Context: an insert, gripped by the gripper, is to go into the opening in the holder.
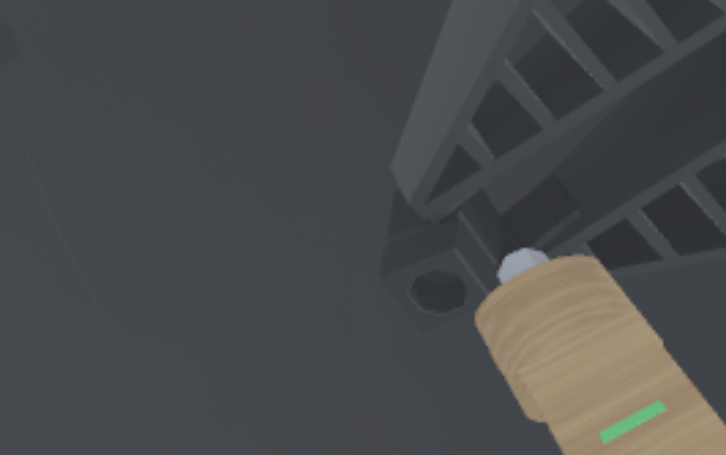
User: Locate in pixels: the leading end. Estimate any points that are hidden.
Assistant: [524, 270]
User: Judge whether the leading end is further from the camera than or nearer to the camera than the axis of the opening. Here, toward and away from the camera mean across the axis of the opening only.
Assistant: nearer
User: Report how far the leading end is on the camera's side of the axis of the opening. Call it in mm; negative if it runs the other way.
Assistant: +12.3
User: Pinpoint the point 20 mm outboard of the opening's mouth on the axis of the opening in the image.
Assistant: [427, 392]
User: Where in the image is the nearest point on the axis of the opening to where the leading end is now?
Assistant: [432, 345]
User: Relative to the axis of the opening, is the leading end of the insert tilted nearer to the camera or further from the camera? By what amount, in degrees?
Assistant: further, 11°
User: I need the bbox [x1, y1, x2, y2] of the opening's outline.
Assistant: [410, 271, 467, 313]
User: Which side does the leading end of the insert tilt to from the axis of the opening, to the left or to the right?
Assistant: left
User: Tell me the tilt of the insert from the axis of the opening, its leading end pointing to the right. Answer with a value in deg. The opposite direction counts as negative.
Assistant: -15
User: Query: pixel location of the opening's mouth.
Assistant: [439, 292]
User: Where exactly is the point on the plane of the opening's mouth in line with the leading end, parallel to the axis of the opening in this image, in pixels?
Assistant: [525, 221]
